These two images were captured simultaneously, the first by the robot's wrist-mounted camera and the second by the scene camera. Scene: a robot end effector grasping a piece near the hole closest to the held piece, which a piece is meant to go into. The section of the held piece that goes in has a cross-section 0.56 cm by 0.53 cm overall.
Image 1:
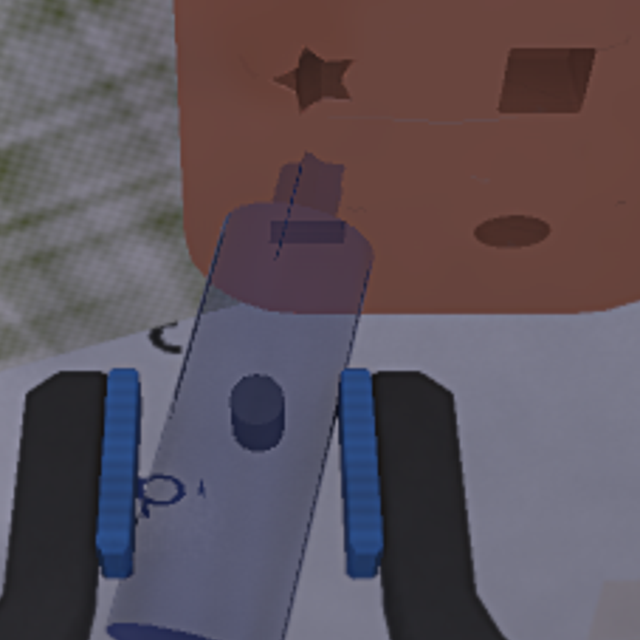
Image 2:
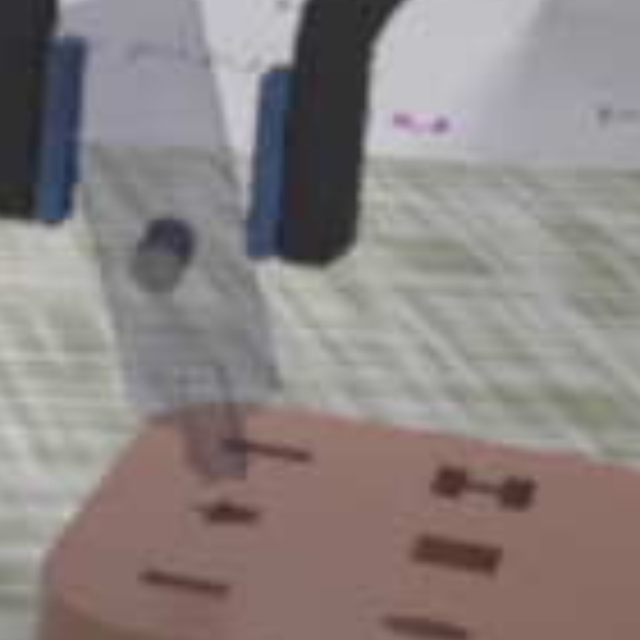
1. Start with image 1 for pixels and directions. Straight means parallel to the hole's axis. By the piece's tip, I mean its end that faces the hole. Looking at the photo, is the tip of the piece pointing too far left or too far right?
It's pointing too far right.

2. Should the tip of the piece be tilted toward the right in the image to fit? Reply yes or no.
no

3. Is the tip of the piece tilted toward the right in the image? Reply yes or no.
yes

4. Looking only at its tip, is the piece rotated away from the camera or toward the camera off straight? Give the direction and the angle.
Toward the camera, 12°

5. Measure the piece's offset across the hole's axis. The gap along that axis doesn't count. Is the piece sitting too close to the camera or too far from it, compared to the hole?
Too far

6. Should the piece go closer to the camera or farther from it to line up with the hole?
Closer

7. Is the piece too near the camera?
No
